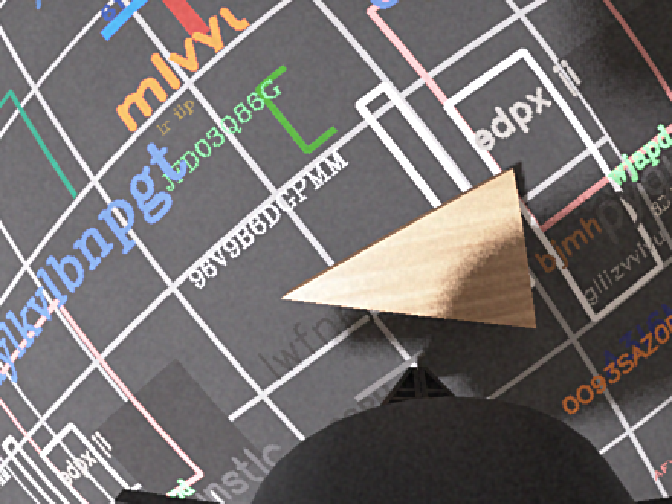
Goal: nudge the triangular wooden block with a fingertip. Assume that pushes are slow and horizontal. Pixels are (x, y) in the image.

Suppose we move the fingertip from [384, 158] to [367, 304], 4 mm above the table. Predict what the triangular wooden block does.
It slides, and turns counterclockwise by about 30° (seen from above).
